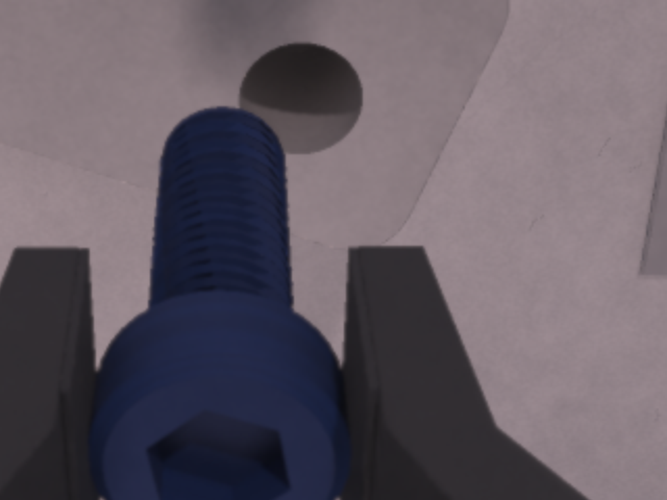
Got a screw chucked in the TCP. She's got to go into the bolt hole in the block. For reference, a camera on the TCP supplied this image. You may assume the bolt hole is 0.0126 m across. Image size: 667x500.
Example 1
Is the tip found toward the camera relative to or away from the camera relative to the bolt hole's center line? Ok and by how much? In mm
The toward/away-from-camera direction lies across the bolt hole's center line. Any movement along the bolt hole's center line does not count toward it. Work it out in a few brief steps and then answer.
Tip at (222, 159), bolt hole at (300, 99)
Gap along the axis ≈ 11.6 mm
Pushed straight in, it lands at (224, 103)
Its miss has a component of 2.8 px away from the camera
Scale that way ≈ 8.88 px/mm
Offset = 2.8 / 8.88 = 0.3 mm
Answer: away, 0.3 mm
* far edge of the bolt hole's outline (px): (300, 154)
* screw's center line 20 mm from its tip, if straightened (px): (218, 274)
